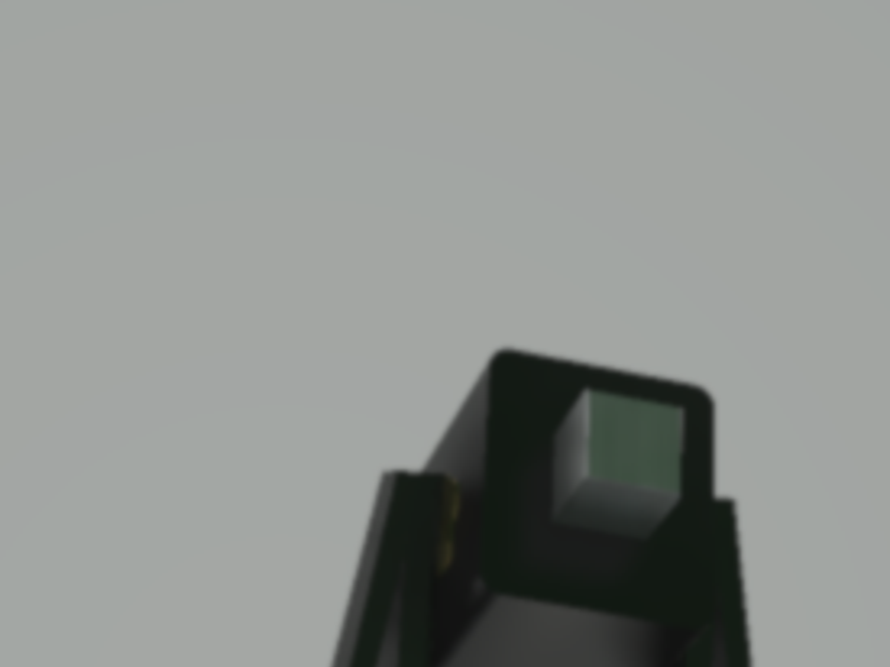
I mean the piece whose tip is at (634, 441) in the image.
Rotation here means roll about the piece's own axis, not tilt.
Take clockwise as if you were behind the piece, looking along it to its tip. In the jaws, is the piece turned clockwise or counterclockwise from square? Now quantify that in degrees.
counterclockwise, 5 degrees

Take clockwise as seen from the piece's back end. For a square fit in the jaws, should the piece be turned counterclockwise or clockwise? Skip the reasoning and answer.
clockwise

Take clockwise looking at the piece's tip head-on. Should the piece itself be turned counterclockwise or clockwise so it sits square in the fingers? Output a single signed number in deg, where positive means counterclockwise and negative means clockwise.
+5
